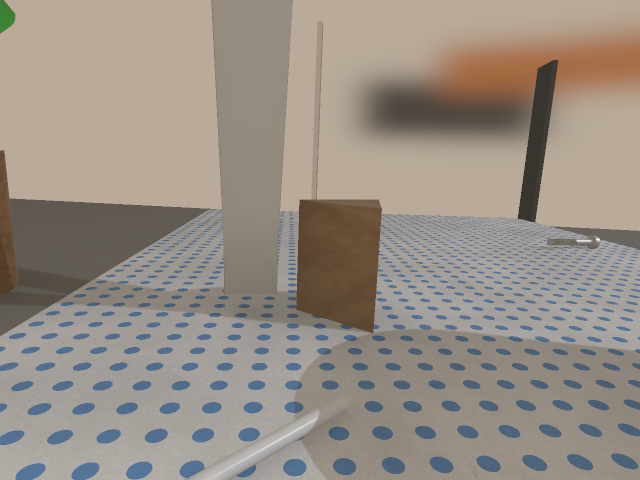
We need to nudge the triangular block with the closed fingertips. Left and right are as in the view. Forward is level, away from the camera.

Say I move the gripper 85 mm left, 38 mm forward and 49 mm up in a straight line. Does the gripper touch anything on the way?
No
